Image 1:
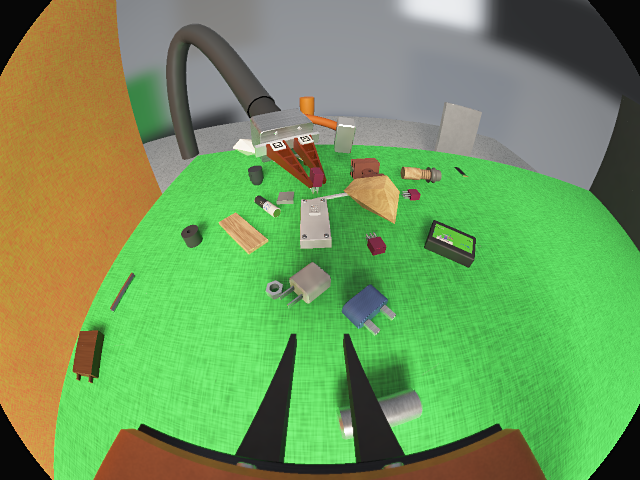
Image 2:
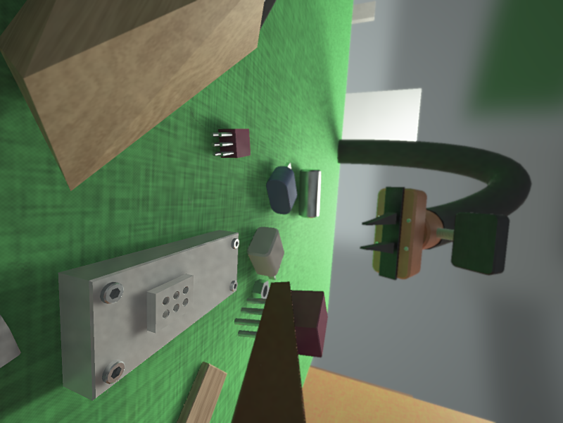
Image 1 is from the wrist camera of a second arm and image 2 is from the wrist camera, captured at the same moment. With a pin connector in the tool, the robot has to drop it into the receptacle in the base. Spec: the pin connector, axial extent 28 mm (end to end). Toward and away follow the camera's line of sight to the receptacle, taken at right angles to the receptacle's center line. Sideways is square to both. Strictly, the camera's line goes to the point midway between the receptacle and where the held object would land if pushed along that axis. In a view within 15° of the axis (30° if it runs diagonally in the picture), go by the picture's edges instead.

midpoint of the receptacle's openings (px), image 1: (314, 208)
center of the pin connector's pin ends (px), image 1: (313, 190)
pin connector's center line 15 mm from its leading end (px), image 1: (315, 180)
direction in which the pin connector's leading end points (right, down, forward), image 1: [-0.15, 0.70, 0.70]
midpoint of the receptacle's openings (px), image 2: (176, 301)
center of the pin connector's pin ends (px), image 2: (243, 316)
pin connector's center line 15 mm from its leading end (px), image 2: (283, 319)
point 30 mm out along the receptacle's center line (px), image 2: (245, 319)
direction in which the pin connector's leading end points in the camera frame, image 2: [-0.94, 0.07, 0.32]
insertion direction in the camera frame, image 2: [-0.94, -0.09, 0.32]
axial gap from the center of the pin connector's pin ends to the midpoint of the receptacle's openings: 28.2 mm
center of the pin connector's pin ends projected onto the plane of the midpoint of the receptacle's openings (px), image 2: (179, 299)
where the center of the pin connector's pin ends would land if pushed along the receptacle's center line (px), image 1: (314, 209)
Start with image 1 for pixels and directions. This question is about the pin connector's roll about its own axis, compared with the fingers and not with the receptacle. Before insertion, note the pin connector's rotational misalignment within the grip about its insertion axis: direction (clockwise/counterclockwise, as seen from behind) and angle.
Clockwise, 11.6°
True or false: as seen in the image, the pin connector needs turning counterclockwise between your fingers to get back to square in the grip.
True
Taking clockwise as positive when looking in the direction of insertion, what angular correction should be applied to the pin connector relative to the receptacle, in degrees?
16.0°
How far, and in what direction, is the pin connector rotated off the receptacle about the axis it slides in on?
16.0 degrees counterclockwise
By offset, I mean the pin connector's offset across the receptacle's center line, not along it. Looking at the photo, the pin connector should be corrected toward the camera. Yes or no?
No
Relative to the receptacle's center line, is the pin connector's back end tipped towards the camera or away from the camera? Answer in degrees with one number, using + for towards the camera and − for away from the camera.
0.8
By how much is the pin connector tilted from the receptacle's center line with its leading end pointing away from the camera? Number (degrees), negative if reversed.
0.8
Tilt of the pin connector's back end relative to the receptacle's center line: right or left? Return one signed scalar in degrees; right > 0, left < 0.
9.0
